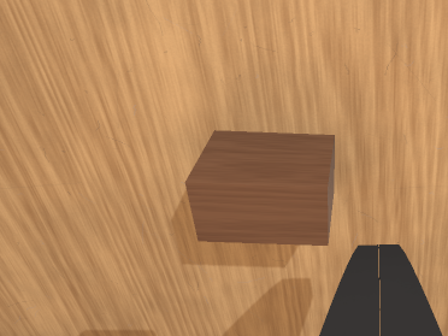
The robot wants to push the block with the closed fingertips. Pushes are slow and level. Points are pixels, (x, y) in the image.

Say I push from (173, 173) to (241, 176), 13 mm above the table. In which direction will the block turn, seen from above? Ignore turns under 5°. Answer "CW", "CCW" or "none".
none
